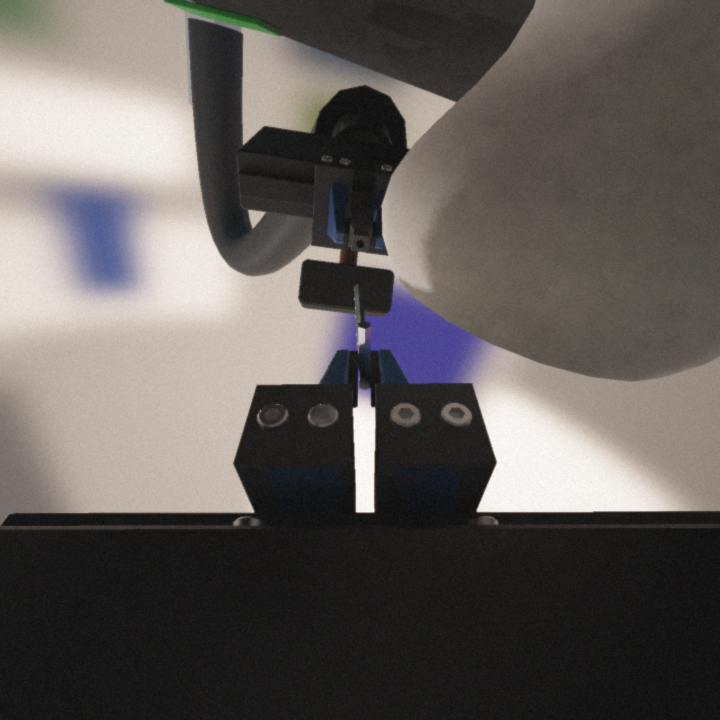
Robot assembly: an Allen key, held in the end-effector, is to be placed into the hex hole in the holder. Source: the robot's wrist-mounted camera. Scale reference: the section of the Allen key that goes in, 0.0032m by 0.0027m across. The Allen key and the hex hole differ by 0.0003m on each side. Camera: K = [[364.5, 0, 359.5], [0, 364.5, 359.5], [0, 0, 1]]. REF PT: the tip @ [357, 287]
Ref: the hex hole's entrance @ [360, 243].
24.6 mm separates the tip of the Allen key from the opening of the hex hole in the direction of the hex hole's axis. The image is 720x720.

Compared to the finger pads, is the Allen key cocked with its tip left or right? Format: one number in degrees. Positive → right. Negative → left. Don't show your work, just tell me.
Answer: -2
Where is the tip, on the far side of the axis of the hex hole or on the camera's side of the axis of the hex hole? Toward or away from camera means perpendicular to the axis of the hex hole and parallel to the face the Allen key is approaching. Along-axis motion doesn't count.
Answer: Far side
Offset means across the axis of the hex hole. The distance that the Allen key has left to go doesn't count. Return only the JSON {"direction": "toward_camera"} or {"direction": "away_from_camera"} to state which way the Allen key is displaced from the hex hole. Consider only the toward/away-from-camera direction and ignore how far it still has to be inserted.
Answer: {"direction": "away_from_camera"}
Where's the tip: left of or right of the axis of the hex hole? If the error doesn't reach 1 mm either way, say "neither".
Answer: neither
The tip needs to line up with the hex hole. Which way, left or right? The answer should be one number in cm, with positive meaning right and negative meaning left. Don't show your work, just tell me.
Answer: 0.07
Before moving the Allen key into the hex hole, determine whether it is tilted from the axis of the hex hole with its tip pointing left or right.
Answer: Left
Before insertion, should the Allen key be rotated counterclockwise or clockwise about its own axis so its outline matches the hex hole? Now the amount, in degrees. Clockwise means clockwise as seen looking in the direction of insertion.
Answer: Can't tell exactly from this view: probably between 32° clockwise and 1° clockwise. I'd look again from closer, or from another side.
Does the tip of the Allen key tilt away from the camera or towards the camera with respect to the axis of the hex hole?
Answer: Away
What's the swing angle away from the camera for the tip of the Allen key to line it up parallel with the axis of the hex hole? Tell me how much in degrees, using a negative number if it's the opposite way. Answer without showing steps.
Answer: -2
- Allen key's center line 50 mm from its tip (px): [365, 384]
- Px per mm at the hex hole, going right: 2.5
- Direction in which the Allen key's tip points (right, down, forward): [-0.04, -0.64, 0.77]
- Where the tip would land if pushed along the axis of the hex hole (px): [358, 256]
